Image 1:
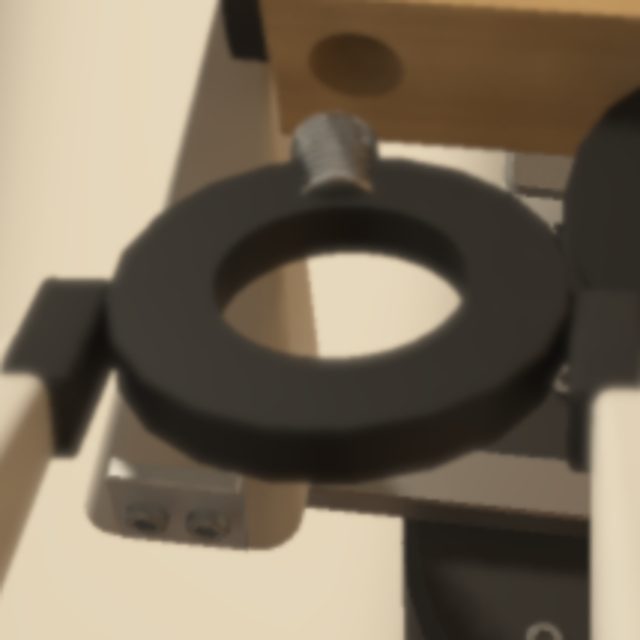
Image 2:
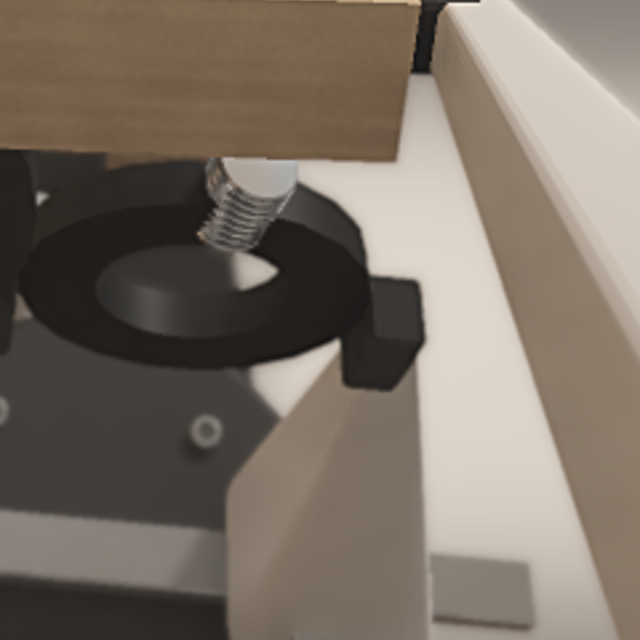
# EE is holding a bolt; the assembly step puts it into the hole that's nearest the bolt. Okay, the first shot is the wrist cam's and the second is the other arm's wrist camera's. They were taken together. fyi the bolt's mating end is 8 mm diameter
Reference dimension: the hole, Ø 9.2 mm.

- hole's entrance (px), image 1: x=356, y=66
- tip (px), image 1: x=334, y=148
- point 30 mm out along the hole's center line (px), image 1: x=299, y=337
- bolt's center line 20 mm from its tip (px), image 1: x=341, y=284
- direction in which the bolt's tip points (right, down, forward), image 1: [-0.12, -0.48, 0.87]
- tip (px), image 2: x=260, y=161
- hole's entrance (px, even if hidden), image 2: x=277, y=73
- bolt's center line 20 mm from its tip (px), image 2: x=198, y=260
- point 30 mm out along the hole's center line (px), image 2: x=251, y=329
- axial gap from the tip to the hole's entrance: 12.4 mm
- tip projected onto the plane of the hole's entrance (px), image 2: x=270, y=51
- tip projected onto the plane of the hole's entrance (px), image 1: x=356, y=43
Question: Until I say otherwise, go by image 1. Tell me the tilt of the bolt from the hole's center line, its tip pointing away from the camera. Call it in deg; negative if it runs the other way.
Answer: 21.3
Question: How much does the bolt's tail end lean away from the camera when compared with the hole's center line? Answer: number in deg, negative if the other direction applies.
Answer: -21.3
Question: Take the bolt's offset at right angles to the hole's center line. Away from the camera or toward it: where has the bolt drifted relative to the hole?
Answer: Toward it
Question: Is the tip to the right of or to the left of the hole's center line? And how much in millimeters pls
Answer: 0.4 mm left
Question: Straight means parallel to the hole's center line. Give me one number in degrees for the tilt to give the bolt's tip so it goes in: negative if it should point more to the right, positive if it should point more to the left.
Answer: -7.8°
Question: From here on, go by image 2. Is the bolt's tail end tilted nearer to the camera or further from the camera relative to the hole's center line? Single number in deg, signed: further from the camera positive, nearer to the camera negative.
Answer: 17.3
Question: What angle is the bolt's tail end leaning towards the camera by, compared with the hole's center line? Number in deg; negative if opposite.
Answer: -17.3
